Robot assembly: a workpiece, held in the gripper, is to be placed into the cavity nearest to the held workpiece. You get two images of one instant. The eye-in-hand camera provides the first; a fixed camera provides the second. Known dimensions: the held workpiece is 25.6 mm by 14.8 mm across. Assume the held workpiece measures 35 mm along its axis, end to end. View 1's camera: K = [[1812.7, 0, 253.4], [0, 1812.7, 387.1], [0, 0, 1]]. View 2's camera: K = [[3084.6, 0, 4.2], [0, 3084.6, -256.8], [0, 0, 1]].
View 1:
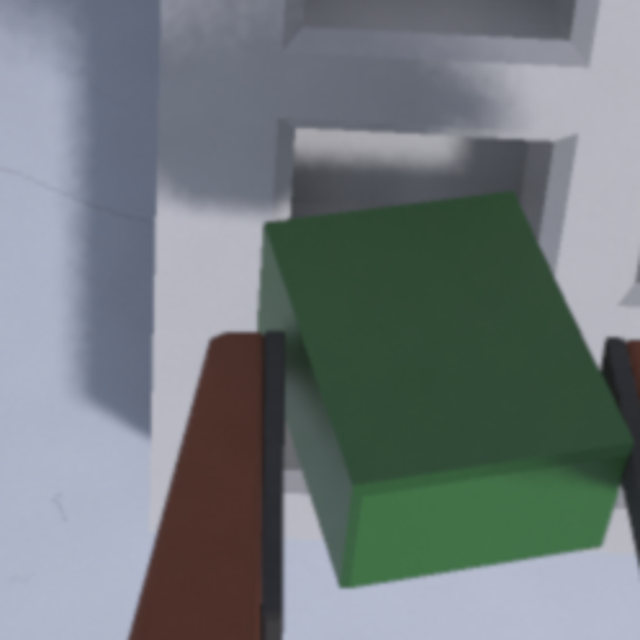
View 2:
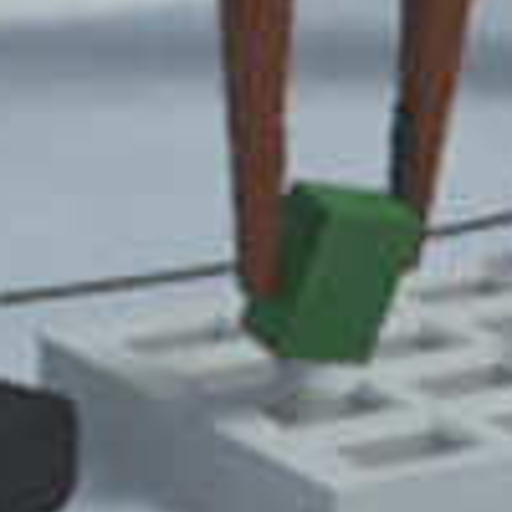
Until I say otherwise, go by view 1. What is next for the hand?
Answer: Tilt the workpiece's tail end 11° left and 16° towards the camera, pivoting on its leading end. Shift the workpiece 0.44 cm right and 0.24 cm away from the camera. Then guide it straight in.
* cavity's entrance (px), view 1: [418, 213]
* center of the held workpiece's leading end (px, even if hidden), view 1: [380, 255]
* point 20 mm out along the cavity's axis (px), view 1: [431, 309]
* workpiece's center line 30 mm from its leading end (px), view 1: [469, 480]
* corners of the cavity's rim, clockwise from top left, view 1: [295, 136], [556, 149], [535, 286], [286, 274]
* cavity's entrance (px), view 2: [323, 403]
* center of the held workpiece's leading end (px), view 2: [300, 348]
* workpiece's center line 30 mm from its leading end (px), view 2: [350, 220]
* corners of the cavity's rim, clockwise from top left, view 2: [246, 402], [353, 382], [399, 404], [291, 425]
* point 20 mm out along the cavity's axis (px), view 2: [324, 311]
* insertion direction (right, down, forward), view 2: [0.00, 0.99, 0.11]
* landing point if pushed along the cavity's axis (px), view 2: [300, 404]
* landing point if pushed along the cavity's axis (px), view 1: [375, 198]
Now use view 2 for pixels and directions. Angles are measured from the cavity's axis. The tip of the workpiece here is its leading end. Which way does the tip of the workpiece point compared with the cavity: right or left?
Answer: Left
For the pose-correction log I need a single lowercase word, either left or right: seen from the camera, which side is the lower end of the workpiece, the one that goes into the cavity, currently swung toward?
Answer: left
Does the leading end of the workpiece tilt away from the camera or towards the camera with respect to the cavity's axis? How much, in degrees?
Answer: away, 3°
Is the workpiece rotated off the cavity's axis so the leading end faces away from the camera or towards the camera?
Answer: away
